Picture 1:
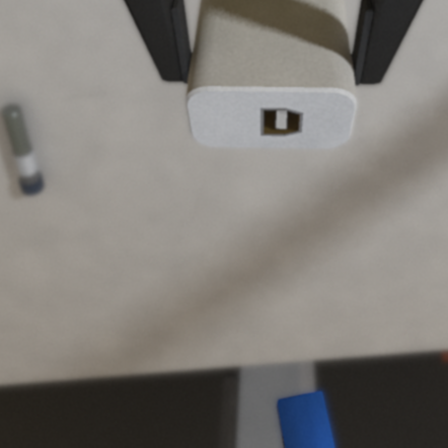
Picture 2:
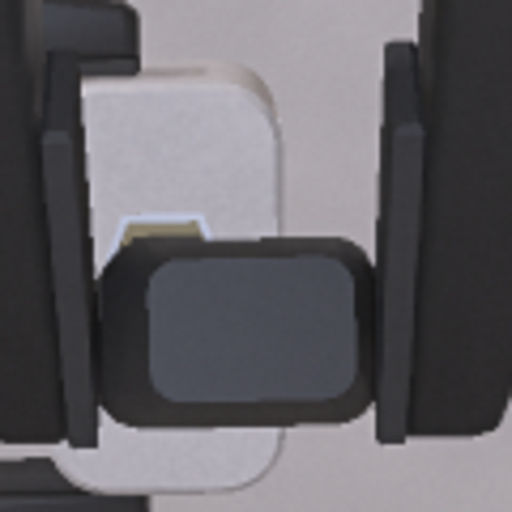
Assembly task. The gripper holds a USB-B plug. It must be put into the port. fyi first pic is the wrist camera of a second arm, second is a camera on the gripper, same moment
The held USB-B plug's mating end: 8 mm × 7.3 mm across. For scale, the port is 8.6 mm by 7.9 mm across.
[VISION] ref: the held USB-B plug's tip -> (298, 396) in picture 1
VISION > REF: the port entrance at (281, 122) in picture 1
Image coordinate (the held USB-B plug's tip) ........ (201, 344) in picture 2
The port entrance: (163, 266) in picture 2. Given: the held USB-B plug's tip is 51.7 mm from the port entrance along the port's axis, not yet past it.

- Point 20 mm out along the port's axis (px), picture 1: (281, 204)
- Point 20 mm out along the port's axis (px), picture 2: (156, 304)
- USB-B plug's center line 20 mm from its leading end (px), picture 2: (232, 335)
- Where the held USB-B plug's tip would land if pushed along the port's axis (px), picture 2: (209, 236)
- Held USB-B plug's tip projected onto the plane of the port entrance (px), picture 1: (292, 133)
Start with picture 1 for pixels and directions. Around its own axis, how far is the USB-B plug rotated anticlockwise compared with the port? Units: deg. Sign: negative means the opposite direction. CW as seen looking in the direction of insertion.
0
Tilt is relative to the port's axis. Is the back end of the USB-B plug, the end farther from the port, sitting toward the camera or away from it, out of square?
Away from it
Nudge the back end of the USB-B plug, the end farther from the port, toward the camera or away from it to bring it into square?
Toward the camera
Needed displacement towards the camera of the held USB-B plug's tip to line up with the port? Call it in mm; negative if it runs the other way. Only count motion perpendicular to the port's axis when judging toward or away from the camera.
4.1
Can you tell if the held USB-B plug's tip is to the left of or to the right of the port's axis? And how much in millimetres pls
2.4 mm right
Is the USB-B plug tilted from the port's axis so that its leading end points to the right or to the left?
Left
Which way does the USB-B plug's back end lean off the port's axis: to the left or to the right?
Right
